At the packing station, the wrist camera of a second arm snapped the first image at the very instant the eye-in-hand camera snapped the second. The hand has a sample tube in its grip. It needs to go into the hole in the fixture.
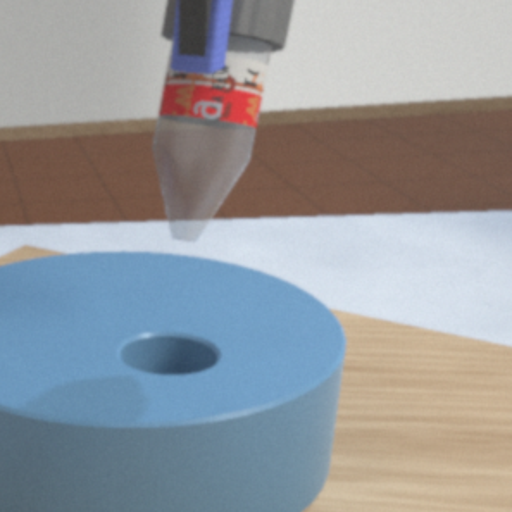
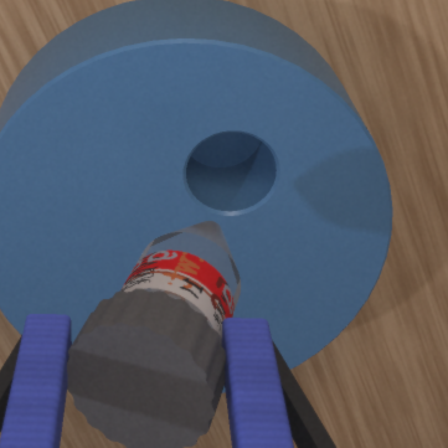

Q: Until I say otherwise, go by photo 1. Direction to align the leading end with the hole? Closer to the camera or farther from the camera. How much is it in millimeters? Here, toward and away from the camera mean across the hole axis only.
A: Closer, 6 mm

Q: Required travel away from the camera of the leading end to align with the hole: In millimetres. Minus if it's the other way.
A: -6

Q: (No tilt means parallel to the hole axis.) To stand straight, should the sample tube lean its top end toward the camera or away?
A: toward

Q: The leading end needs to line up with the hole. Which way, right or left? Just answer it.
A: Left

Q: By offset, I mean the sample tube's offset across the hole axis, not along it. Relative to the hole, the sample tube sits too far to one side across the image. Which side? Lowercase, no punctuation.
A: right
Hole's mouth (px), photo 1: (168, 352)
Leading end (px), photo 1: (184, 240)
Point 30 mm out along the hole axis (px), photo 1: (175, 203)
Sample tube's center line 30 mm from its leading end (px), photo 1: (214, 78)
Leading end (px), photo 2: (210, 231)
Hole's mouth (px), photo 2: (231, 174)
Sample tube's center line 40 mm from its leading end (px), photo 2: (148, 367)
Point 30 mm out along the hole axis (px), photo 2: (250, 257)
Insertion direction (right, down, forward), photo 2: [0.02, -0.39, 0.92]
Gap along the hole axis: 21 mm
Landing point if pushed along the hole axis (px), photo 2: (201, 175)
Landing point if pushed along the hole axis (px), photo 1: (178, 340)
